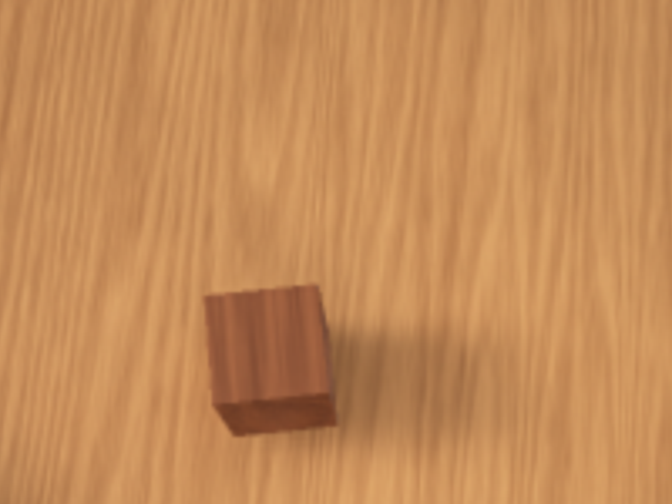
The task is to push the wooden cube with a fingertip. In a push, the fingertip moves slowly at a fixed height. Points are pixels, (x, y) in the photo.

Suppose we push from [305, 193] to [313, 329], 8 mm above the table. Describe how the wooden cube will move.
It slides, and turns clockwise by about 35° (seen from above).

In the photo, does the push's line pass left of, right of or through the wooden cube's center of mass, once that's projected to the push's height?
Right of it

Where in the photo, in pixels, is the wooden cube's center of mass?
[273, 363]

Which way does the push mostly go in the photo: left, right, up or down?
down
